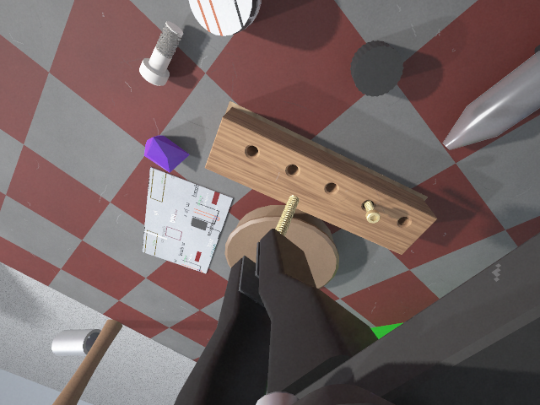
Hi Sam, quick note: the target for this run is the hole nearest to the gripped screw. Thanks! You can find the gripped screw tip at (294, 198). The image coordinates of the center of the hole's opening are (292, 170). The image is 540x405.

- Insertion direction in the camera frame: [0.09, -0.52, 0.85]
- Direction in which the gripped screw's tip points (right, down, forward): [0.35, -0.71, 0.62]
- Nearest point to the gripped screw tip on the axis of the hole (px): (290, 207)
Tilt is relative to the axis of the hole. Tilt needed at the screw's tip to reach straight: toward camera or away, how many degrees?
Away, 17°
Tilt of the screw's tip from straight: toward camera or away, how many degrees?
Toward, 17°
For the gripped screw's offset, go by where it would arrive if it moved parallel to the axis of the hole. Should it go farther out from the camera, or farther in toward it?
Farther out from the camera, 3.8 mm.
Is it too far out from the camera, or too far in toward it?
Too far in toward the camera, 3.8 mm.
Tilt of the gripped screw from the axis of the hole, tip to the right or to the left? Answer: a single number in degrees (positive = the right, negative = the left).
15
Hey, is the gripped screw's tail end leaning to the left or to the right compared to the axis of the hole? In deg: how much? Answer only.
Left, 15°
